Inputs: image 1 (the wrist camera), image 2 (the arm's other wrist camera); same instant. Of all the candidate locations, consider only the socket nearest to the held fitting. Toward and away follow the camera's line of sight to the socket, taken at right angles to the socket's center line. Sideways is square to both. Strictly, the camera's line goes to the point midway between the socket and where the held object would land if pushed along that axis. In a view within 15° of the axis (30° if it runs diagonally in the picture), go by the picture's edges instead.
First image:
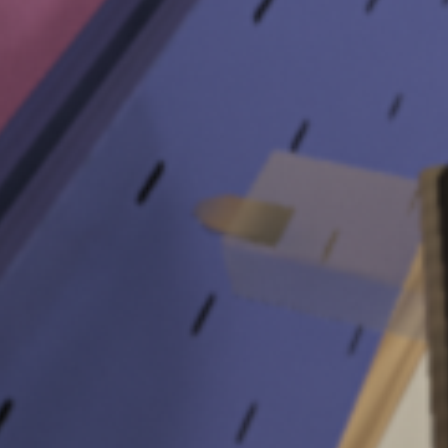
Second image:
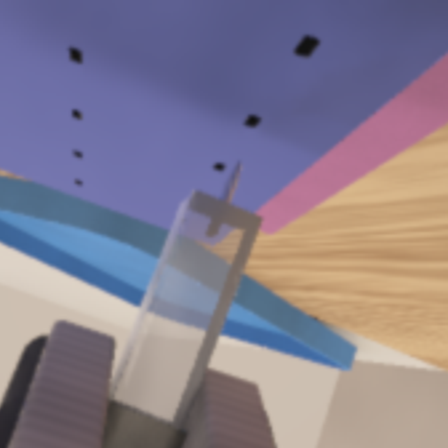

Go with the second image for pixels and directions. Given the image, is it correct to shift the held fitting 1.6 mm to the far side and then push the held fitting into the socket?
No. Tilt the held fitting's tail end 2° right, pivoting on its tip. Twist it 2° counterclockwise, as seen from its tail end. Then make that move, and push it straight in.
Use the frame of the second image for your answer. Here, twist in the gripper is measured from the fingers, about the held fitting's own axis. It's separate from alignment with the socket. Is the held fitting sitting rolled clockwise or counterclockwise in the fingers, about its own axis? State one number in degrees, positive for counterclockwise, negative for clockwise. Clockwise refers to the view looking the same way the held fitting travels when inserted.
0
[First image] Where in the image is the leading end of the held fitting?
[196, 207]
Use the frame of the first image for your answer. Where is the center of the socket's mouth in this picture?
[151, 182]
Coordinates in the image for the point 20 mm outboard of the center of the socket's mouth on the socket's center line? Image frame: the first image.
[332, 219]
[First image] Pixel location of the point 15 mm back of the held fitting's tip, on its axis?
[336, 239]
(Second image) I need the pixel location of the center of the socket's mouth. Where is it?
[252, 121]
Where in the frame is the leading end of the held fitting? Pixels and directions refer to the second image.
[239, 162]
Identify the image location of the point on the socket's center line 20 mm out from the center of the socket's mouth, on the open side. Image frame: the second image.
[201, 271]
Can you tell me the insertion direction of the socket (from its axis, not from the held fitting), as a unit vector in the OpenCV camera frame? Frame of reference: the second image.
[0.33, -0.93, 0.14]
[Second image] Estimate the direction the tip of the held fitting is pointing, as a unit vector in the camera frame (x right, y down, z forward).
[0.36, -0.92, 0.15]
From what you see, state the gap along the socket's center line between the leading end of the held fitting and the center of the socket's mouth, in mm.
6.0
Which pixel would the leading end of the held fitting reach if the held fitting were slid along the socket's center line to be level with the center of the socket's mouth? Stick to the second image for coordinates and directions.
[254, 117]
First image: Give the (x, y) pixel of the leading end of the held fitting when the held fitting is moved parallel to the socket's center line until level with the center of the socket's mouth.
[142, 196]
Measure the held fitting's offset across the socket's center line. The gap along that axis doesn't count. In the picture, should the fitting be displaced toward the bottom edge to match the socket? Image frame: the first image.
No
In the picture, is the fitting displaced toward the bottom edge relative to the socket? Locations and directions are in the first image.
Yes
